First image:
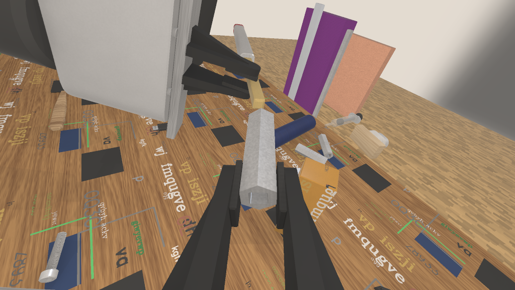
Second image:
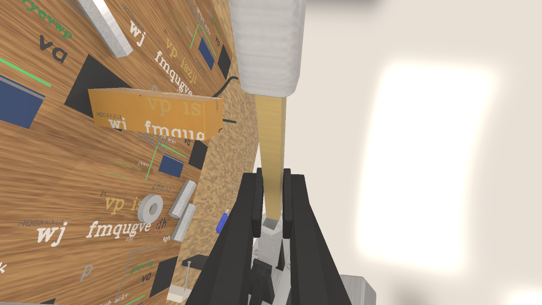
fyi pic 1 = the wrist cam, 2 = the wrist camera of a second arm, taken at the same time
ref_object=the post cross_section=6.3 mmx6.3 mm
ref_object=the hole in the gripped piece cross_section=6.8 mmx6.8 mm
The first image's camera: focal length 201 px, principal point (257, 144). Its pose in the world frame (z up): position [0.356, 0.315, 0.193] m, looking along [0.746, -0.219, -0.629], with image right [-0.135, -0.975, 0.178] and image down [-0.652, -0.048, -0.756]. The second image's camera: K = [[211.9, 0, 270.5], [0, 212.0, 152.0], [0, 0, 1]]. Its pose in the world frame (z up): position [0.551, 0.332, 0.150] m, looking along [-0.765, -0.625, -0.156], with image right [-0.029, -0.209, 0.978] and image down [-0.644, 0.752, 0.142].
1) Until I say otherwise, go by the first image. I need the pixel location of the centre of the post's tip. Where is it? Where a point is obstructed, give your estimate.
(259, 105)
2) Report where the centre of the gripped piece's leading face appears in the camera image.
(261, 119)
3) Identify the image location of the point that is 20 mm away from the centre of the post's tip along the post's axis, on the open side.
(264, 126)
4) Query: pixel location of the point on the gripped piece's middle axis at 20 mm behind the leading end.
(260, 145)
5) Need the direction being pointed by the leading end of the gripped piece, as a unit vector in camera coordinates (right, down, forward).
[0.04, -0.66, 0.75]
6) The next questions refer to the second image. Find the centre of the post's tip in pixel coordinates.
(274, 213)
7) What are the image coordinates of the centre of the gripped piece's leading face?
(270, 222)
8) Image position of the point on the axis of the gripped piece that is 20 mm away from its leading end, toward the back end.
(269, 240)
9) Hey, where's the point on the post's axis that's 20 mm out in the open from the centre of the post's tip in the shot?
(274, 229)
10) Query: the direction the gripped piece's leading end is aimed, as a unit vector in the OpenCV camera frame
[0.05, -0.76, -0.65]
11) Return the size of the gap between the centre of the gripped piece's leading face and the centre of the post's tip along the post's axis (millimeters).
11.6
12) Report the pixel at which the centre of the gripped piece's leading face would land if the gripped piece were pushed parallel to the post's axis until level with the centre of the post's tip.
(270, 212)
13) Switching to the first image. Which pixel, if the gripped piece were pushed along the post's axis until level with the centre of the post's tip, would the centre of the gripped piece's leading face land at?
(258, 108)
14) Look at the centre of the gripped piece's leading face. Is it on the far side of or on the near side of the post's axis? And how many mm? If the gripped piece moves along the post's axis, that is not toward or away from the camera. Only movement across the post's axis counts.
1.8 mm to the far side
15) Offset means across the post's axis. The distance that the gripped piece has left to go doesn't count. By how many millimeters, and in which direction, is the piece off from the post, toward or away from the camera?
1.8 mm away from the camera
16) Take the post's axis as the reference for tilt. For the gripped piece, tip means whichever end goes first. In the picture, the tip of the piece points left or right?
right
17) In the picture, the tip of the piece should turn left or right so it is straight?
left
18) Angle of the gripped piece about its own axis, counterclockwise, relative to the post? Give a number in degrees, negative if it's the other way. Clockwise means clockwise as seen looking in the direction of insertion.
11
